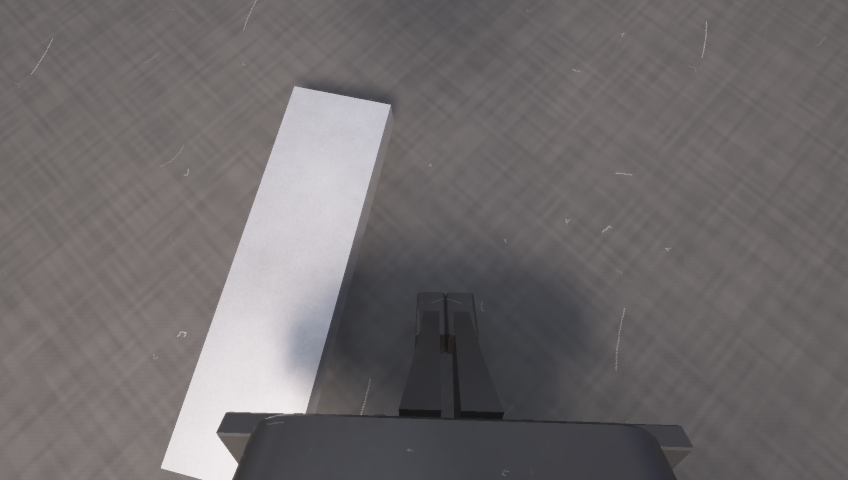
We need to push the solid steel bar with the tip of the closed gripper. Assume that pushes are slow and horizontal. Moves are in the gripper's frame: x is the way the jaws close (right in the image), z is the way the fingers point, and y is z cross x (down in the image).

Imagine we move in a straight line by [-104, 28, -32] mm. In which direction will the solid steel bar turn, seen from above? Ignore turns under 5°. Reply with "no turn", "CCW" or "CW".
CW

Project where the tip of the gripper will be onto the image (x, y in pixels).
[161, 412]

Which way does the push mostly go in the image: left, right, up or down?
left

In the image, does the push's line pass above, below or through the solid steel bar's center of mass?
Below it

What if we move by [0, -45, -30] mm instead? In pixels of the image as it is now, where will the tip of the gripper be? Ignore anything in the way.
[455, 259]

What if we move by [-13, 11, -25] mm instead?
[407, 375]
